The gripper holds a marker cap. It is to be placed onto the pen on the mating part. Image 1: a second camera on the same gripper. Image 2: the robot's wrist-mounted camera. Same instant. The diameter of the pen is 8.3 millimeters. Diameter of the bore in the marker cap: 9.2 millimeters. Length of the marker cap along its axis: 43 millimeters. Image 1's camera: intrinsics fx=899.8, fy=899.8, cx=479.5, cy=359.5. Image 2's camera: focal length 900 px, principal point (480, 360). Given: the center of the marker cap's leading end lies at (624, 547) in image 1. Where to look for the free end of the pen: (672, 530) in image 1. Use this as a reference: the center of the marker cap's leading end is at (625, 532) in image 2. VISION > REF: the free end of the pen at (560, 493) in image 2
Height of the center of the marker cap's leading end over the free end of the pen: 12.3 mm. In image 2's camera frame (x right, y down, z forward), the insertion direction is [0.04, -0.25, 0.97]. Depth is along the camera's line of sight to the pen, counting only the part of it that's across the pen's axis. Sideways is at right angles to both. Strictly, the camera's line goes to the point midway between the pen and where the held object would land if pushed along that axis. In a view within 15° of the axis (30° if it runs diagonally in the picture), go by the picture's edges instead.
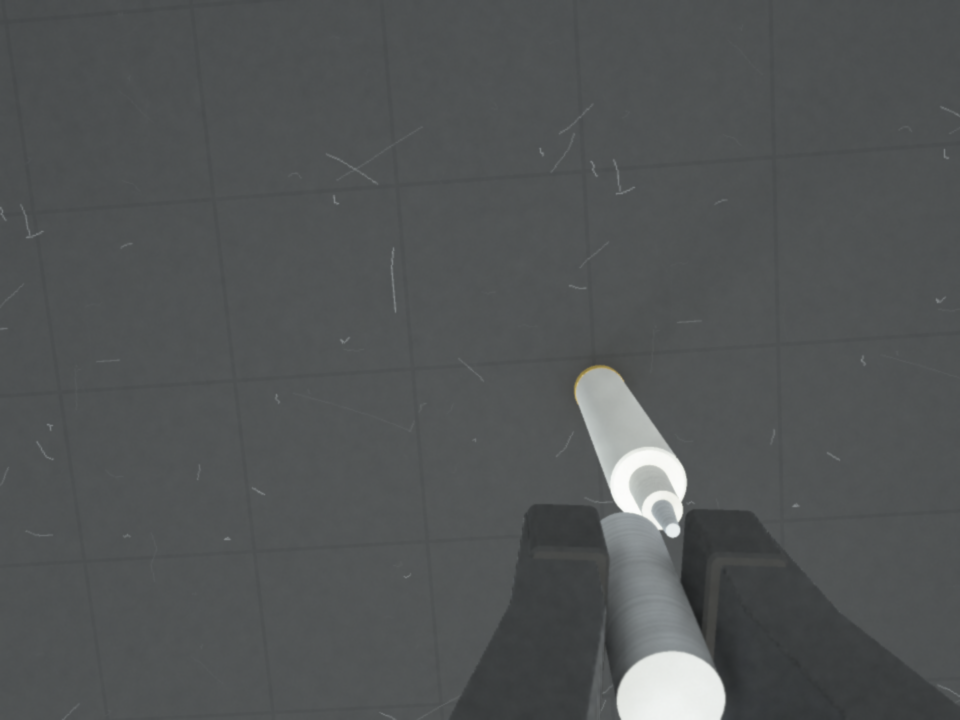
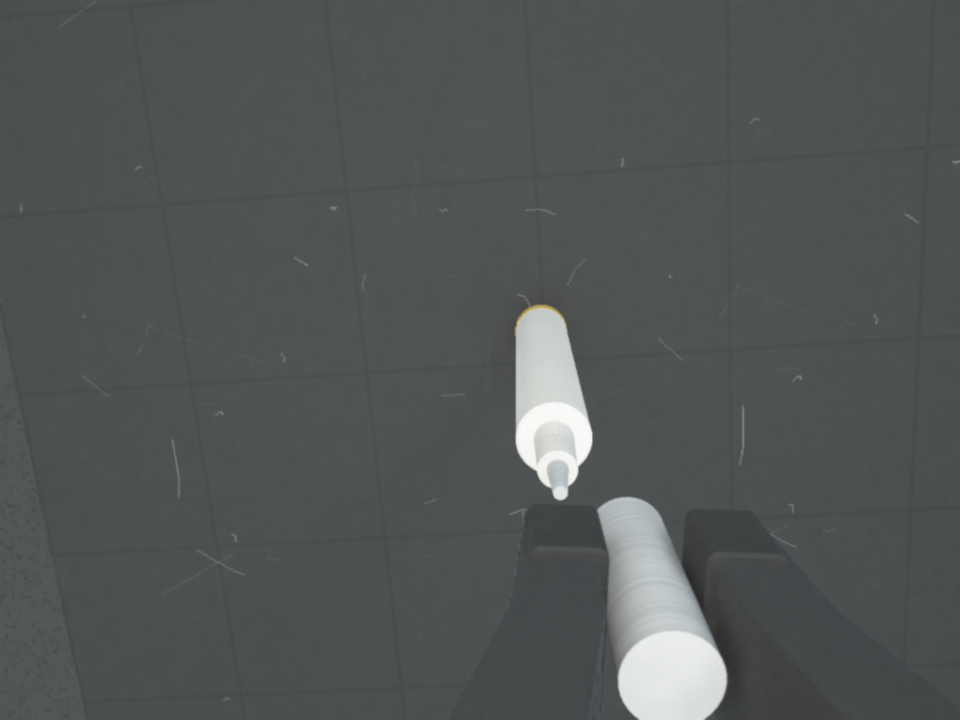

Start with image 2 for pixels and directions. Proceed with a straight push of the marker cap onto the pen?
No. Tilt the marker cap's rear end 3° away from the camera, pivoting on its leading end. Move the marker cap 9.4 mm left and 3.4 mm toward the camera. Then guide it straight on.
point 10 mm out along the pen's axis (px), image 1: (683, 551)
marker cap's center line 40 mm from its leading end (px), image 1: (666, 686)
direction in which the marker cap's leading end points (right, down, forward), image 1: [0.04, -0.20, 0.98]
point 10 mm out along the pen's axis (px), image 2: (563, 517)
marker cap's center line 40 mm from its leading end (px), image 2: (667, 666)
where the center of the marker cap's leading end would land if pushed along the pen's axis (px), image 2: (617, 501)
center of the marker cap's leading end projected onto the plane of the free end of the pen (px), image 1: (616, 521)
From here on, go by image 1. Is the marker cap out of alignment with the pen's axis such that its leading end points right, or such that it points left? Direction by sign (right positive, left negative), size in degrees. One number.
1
